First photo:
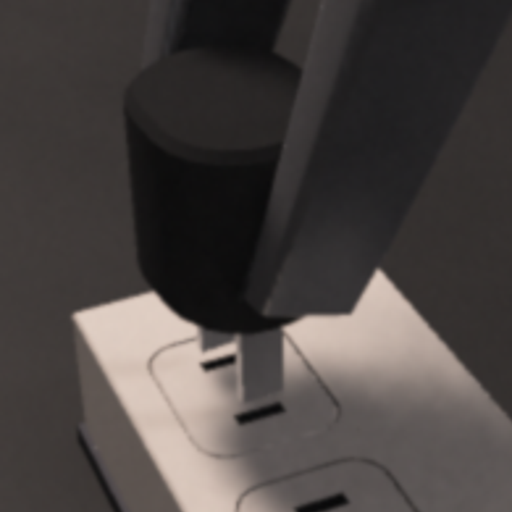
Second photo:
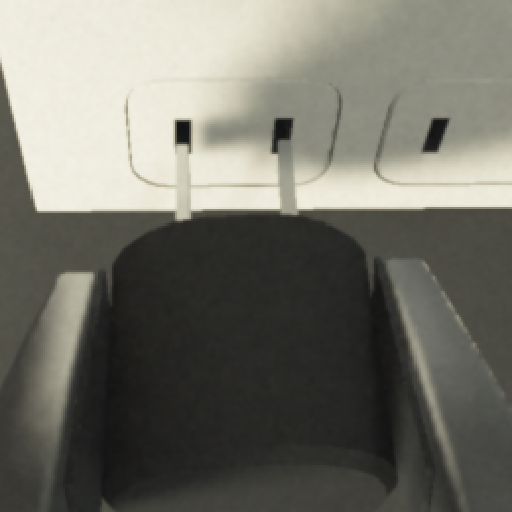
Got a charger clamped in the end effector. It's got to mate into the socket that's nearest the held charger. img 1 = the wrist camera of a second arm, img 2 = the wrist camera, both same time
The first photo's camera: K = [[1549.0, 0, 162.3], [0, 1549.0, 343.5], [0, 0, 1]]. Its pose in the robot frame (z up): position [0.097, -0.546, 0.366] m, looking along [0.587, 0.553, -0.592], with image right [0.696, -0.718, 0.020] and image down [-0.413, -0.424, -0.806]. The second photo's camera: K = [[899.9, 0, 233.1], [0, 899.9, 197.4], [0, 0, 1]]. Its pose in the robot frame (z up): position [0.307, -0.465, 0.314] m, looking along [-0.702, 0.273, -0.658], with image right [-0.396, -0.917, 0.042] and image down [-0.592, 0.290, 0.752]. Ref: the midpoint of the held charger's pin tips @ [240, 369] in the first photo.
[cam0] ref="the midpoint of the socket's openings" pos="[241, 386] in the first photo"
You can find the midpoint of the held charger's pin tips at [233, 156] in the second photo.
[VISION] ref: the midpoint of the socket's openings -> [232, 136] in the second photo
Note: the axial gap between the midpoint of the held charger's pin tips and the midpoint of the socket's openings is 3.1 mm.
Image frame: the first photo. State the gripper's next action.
Twist the charger 4° clockwise, as seen from its back end. Then push it straight in.
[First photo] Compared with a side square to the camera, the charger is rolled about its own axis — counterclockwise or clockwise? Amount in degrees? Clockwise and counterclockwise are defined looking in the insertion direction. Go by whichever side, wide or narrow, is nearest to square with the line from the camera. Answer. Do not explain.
Counterclockwise, 25°
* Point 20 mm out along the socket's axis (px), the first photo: [237, 271]
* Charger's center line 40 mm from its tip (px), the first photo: [229, 119]
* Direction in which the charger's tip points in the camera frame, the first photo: [0.06, 0.79, 0.62]
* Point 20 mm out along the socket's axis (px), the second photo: [239, 270]
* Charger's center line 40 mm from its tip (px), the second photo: [248, 468]
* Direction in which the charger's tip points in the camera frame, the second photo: [-0.04, -0.81, 0.59]
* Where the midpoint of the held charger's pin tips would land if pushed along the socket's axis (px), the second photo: [232, 137]
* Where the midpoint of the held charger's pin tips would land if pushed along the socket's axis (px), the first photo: [241, 387]
